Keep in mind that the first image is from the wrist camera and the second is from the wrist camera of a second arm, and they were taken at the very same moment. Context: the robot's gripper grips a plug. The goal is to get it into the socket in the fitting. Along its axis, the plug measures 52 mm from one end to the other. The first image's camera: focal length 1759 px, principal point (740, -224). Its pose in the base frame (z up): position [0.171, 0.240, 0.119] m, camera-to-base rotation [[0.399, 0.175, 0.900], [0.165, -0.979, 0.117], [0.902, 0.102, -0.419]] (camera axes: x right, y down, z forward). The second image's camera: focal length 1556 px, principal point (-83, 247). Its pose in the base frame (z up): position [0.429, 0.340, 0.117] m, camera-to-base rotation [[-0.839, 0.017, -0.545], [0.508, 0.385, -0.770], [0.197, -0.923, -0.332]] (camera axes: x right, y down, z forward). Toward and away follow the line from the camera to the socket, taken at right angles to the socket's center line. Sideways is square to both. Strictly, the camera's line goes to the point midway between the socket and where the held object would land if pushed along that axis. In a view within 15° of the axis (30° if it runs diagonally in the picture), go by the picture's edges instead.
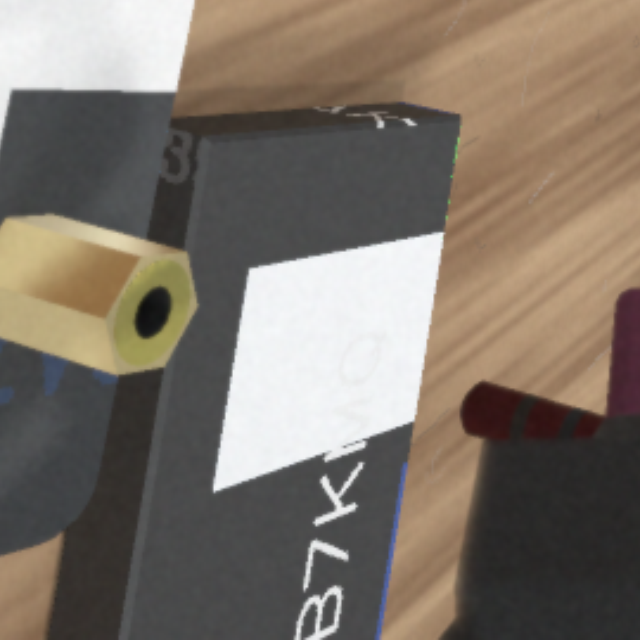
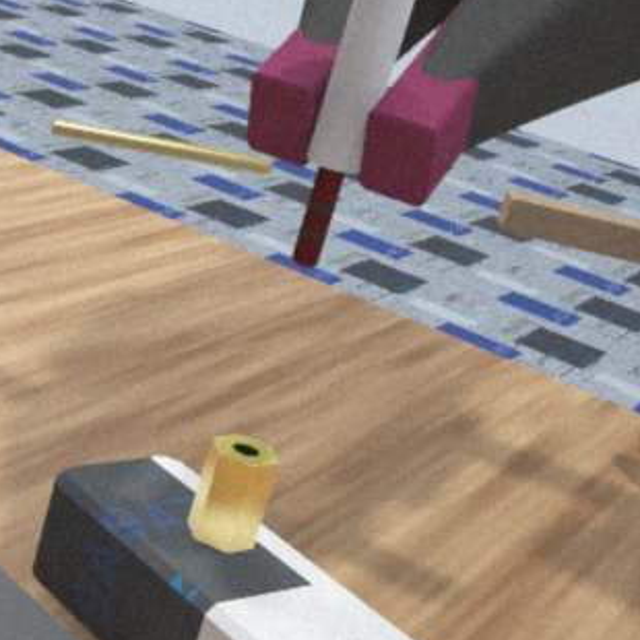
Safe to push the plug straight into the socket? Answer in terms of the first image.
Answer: Yes. It's lined up and straight, so push it straight in.
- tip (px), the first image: (470, 405)
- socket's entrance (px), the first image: (152, 312)
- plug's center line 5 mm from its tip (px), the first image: (534, 425)
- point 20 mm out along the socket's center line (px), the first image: (376, 379)
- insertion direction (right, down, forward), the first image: [-0.90, -0.10, 0.42]
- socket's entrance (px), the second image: (245, 450)
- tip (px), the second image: (303, 264)
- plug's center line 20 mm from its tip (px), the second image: (347, 119)
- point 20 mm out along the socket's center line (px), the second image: (286, 317)
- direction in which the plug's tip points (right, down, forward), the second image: [-0.20, 0.92, 0.33]
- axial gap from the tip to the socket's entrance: 0.028 m
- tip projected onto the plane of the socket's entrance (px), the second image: (246, 450)
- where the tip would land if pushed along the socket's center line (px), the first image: (152, 310)
